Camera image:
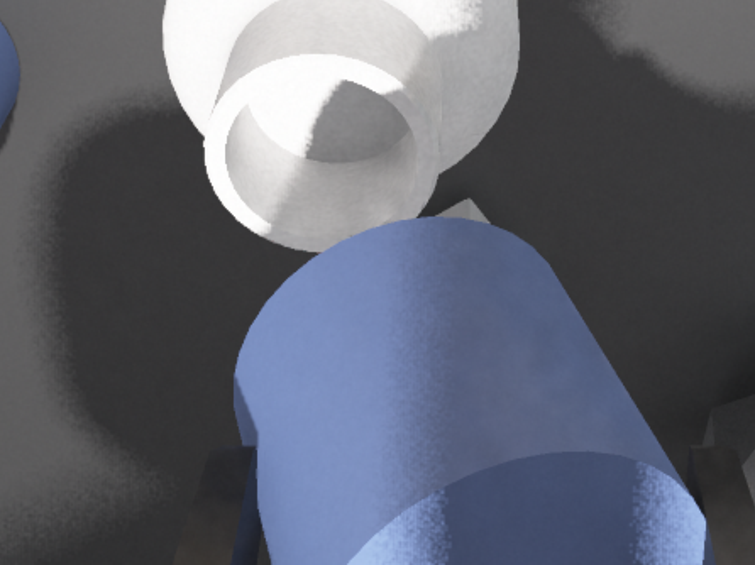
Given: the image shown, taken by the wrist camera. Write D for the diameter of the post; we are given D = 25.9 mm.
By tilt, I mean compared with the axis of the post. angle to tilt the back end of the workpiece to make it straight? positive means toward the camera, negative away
-4°

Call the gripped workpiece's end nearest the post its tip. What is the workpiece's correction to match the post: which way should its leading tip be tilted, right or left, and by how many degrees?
Right, 18 degrees

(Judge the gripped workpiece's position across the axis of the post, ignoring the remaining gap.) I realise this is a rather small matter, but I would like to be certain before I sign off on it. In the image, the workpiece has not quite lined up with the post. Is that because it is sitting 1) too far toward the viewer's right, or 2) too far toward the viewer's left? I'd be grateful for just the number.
1

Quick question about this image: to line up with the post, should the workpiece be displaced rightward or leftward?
It should be displaced leftward.

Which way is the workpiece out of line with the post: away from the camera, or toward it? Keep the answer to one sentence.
It is out of line toward the camera.

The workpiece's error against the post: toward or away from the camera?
Toward

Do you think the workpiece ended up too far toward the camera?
Yes
